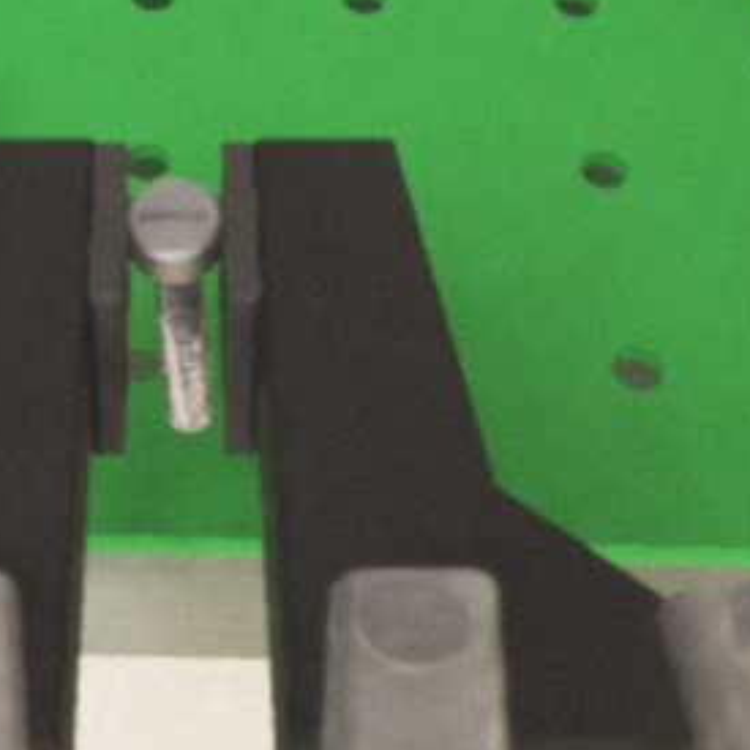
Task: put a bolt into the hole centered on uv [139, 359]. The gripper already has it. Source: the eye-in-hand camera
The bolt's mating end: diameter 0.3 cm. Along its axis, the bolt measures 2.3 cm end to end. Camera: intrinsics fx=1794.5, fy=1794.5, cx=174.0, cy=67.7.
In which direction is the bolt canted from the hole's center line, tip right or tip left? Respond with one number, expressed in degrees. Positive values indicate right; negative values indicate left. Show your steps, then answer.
Tip at [189, 412]
20 mm back along its center line: [175, 242]
If it were straight, that would be at [191, 239]
The difference has a component of 16.3 px left
At about 17.2 px/mm, that's 16.3 / 17.2 = 0.9 mm
Its back end leans asin(0.9 / 20) = 3° that way, so its tip points right
Final answer: 3
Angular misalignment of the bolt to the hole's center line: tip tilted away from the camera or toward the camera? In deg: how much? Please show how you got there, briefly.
If it were straight, the bolt would be seen about 30° from end-on
It's seen about 29° from end-on
Its back end leans 30 - 29 = 1° toward the camera, so its tip points away from the camera
Final answer: Away, 1°
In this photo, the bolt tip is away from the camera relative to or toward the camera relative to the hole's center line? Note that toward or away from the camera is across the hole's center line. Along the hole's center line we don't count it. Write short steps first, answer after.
Tip at [189, 412], hole at [139, 359]
Gap along the axis ≈ 7.1 mm
Pushed straight in, it lands at [188, 464]
Its miss has a component of 105.5 px toward the camera
Scale that way ≈ 12.42 px/mm
Offset = 105.5 / 12.42 = 8.5 mm
Final answer: Toward
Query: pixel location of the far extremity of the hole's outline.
[139, 336]
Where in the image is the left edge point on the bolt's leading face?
[167, 413]
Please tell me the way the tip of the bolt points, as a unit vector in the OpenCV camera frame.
[0.05, 0.64, 0.77]
